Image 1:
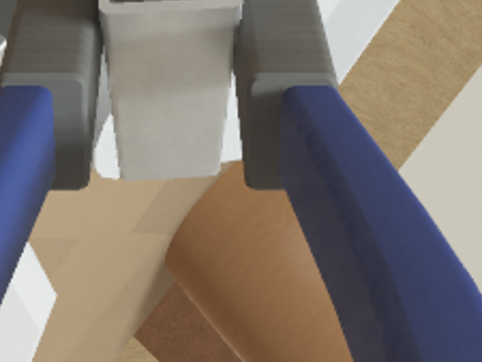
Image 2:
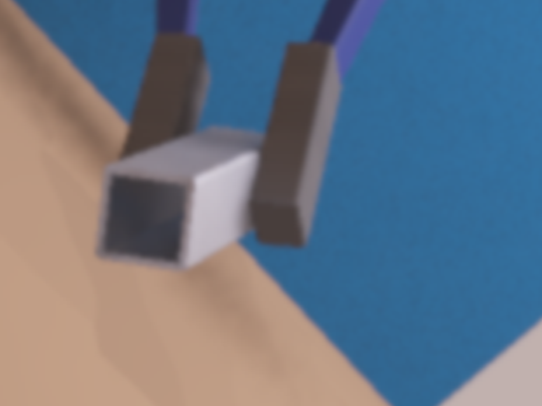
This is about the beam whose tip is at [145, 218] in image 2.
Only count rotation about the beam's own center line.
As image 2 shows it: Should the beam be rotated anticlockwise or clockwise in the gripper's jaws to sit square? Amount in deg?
anticlockwise, 3.6°
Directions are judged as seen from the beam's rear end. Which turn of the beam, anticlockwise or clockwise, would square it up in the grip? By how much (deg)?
clockwise, 3.6°
